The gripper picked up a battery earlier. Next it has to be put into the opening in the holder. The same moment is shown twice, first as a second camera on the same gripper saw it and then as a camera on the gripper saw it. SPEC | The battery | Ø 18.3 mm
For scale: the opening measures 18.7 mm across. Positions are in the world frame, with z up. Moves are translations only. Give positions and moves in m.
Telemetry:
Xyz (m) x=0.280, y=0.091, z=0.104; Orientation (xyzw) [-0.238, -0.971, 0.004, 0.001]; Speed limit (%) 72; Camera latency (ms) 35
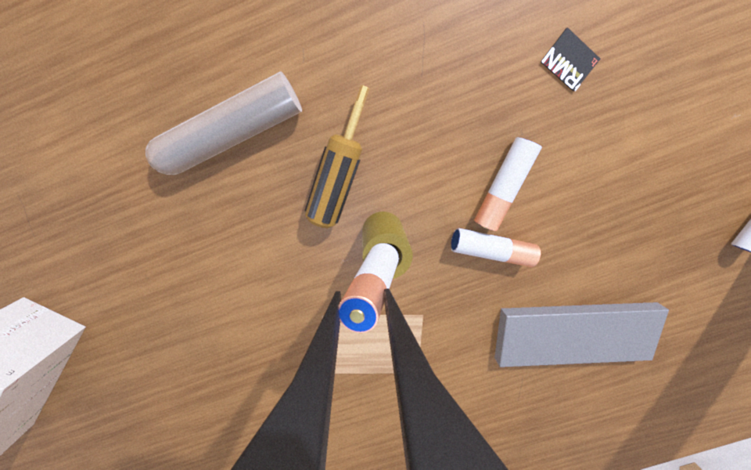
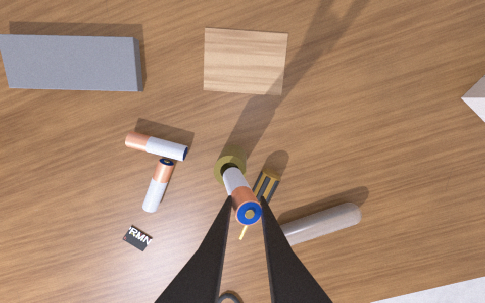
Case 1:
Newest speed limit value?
72%
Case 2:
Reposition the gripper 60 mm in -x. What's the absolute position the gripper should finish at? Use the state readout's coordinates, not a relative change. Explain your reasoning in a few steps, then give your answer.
Now at x=0.280, y=0.091, z=0.104
Move by x=-0.060, y=0.000, z=0.000
x: 0.280 - 0.060 = 0.220
y: 0.091 + 0.000 = 0.091
z: 0.104 + 0.000 = 0.104
Final answer: x=0.220, y=0.091, z=0.104
